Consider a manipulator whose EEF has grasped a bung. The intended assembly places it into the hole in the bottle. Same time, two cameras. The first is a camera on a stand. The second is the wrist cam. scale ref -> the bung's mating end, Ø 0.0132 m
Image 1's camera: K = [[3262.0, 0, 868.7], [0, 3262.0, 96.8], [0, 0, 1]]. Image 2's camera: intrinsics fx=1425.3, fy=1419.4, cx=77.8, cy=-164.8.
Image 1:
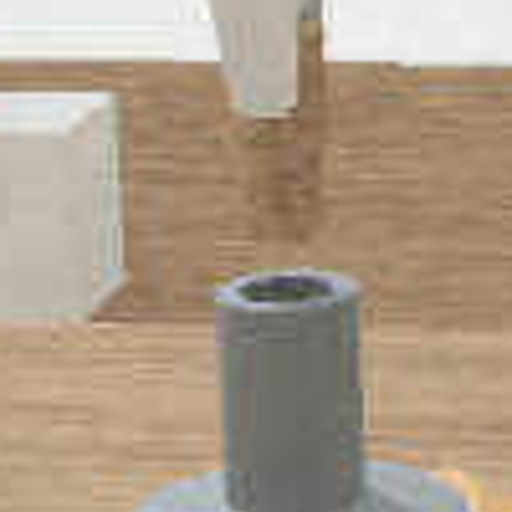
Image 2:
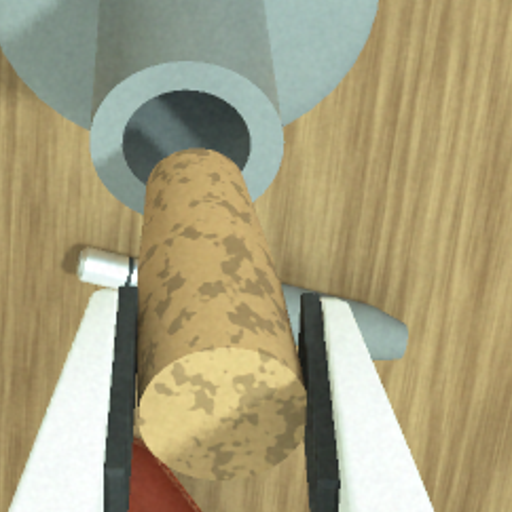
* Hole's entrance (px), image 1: (286, 289)
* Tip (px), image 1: (285, 236)
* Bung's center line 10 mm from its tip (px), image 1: (282, 168)
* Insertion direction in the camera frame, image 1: [0.00, 0.97, 0.23]
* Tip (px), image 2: (195, 189)
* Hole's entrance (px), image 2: (186, 144)
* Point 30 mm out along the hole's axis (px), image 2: (193, 345)
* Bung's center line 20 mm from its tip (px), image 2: (212, 326)
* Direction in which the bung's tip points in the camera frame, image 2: [0.00, -0.37, 0.93]
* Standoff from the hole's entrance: 7.8 mm
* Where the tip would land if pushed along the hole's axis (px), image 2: (193, 144)
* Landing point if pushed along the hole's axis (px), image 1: (287, 288)

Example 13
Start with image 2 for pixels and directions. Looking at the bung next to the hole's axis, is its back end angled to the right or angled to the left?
Right

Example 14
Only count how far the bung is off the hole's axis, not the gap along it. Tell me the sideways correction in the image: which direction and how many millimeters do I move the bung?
Left, 0.8 mm
